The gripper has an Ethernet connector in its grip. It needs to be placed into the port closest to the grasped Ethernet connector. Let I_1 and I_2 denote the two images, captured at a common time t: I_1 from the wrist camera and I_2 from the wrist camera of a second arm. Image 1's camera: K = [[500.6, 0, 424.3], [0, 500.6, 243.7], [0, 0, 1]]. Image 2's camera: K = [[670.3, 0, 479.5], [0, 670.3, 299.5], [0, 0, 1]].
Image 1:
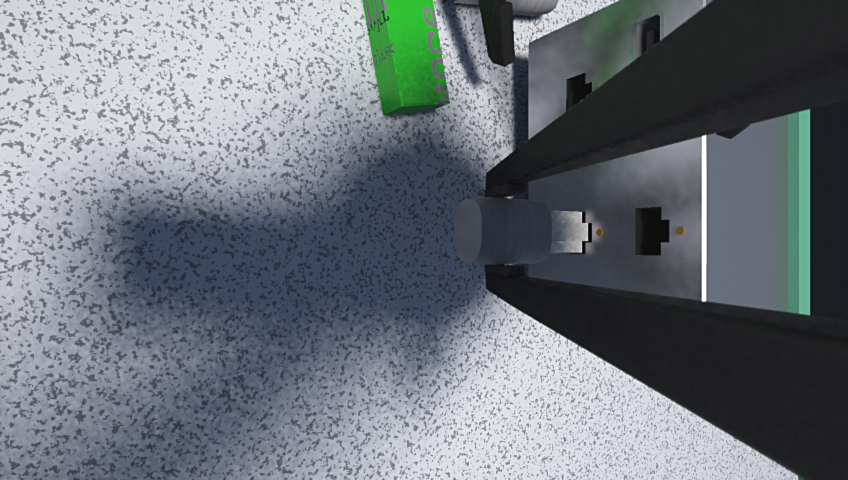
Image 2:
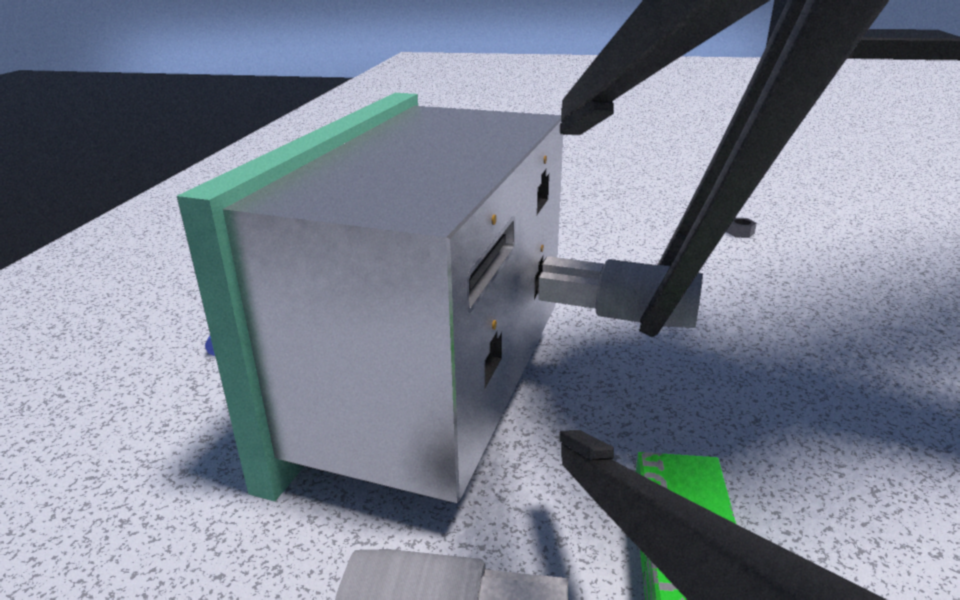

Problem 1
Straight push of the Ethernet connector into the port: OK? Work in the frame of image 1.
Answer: Yes. It's lined up and straight, so slide it straight in.
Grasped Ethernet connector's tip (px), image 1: [573, 232]
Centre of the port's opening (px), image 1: [575, 233]
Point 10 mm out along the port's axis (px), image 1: [551, 232]
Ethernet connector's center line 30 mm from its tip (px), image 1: [494, 230]
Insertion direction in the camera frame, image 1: [0.84, 0.00, 0.54]
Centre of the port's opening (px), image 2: [540, 278]
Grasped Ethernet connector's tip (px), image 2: [543, 279]
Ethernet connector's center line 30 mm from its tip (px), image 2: [661, 295]
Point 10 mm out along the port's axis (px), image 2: [578, 283]
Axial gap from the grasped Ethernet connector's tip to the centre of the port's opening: 1 mm
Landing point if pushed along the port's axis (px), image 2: [540, 278]
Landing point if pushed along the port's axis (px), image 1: [575, 232]
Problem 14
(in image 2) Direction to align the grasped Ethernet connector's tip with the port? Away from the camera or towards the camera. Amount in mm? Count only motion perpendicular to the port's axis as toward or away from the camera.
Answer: 0 mm
